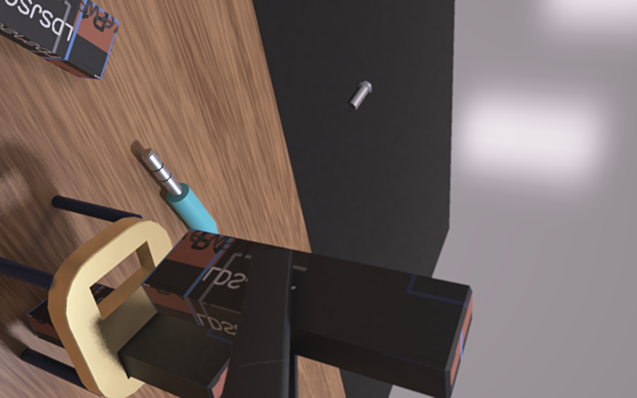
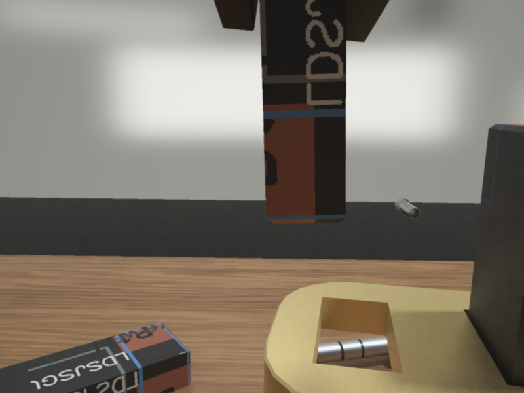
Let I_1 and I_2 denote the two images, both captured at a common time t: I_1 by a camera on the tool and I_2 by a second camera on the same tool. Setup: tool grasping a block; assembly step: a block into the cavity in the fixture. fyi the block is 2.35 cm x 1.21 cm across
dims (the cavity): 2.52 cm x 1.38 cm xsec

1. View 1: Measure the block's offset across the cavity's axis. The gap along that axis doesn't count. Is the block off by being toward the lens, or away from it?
Toward the lens, 7.5 mm.
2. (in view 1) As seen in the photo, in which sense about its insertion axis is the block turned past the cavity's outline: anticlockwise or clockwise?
anticlockwise
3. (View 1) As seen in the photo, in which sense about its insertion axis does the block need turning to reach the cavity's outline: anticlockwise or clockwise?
clockwise
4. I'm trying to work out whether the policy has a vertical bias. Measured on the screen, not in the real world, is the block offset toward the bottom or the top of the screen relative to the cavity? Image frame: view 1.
Top
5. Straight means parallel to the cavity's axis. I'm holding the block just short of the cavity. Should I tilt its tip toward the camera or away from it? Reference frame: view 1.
Toward the camera.
